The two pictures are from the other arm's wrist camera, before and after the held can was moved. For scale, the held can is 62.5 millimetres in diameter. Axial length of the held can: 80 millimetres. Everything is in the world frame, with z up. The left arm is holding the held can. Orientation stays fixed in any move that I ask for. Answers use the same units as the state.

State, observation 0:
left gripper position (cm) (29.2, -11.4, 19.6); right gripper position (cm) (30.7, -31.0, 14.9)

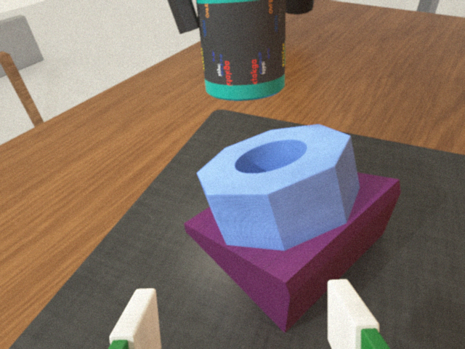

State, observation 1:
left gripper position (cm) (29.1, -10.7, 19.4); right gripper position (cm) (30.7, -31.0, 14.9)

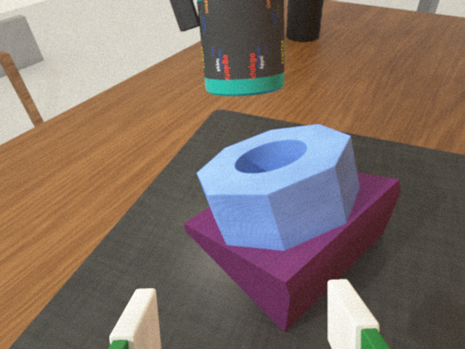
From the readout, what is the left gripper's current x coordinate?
29.1
